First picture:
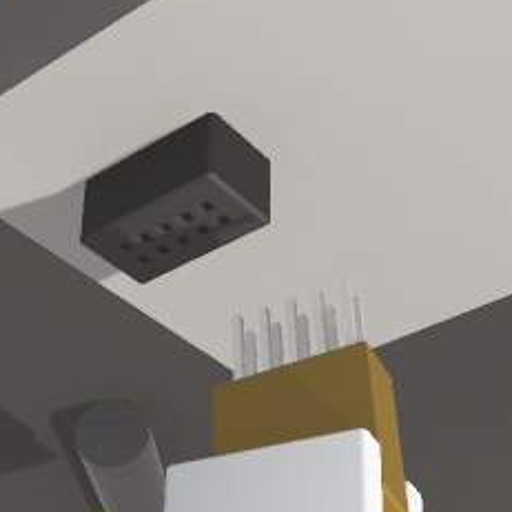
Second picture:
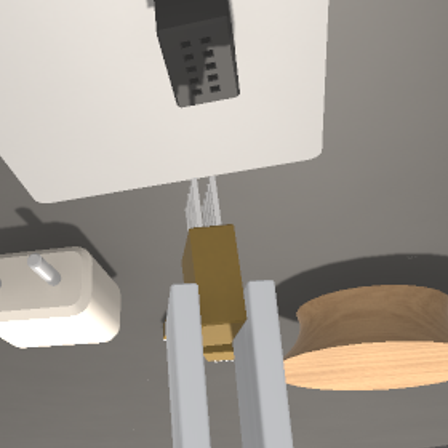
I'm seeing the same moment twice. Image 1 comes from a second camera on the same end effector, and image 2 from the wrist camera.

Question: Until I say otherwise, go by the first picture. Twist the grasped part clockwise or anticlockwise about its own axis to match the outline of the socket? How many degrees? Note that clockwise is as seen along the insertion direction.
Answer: 13 deg anticlockwise
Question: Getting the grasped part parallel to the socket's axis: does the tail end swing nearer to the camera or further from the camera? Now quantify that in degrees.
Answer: 4 deg further
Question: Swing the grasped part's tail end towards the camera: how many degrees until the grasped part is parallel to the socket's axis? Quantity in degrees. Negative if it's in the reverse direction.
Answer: -4
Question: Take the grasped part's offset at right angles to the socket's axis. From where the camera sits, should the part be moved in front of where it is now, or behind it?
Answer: behind
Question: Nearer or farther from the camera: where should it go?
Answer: farther
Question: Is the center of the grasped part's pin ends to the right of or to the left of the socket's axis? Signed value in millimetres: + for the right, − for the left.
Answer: 11
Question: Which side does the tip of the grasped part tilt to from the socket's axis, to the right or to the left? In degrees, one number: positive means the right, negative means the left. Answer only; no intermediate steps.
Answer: -3
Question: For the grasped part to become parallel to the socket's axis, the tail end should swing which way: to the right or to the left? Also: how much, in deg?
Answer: 3 deg left
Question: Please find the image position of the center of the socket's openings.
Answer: (173, 235)
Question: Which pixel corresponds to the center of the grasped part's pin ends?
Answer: (296, 308)
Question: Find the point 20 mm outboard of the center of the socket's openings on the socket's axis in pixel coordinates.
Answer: (165, 417)
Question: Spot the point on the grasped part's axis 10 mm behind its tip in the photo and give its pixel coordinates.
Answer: (303, 403)
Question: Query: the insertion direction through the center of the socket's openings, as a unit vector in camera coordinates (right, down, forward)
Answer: [-0.01, -0.88, 0.48]
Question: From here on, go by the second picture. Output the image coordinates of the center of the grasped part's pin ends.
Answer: (199, 193)
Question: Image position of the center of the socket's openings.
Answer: (201, 68)
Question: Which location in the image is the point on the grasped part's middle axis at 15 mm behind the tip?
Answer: (212, 291)
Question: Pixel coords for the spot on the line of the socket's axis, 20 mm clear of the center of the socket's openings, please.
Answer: (214, 202)
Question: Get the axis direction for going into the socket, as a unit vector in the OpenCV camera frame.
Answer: [-0.05, -0.96, 0.29]
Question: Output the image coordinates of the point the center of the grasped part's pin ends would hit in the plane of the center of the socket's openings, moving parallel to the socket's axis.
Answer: (192, 122)
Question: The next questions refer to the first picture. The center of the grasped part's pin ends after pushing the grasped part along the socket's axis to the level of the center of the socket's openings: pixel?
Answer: (294, 201)
